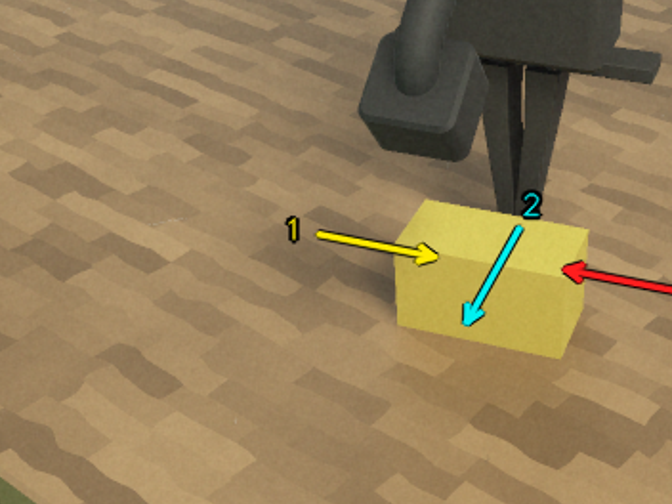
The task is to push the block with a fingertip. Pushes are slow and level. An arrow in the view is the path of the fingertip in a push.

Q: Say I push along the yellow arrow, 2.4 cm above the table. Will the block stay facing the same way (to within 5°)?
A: Yes
